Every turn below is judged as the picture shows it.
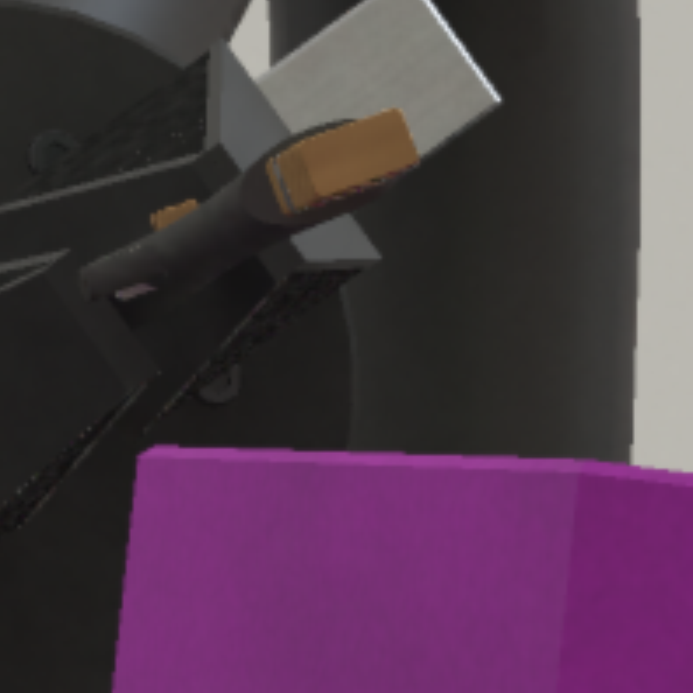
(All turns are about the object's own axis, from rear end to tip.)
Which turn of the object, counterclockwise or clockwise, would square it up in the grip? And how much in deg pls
counterclockwise, 16°
